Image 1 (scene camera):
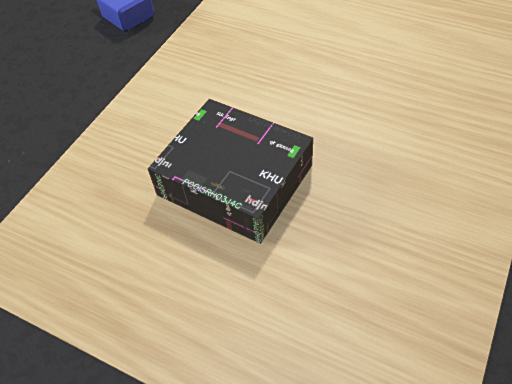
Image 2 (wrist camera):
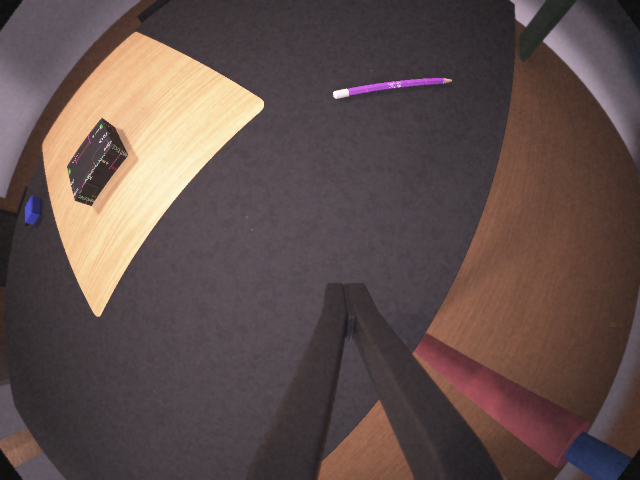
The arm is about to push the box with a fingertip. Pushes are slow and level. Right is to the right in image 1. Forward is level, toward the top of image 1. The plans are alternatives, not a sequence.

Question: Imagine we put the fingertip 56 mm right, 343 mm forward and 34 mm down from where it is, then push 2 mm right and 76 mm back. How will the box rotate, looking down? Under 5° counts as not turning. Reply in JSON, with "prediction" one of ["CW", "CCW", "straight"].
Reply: {"prediction": "CW"}

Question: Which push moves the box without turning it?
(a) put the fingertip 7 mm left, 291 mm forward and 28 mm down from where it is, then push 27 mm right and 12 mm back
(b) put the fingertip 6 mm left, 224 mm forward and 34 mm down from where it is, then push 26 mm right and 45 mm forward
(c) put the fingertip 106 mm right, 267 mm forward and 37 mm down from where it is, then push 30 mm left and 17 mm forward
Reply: (a)

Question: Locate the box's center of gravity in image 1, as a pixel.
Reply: [233, 167]

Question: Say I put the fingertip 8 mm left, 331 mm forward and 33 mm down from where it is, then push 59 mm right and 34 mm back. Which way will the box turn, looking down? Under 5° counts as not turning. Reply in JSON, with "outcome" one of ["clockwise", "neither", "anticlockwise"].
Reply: {"outcome": "clockwise"}

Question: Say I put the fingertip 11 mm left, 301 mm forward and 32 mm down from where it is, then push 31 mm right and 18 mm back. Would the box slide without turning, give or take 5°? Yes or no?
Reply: Yes
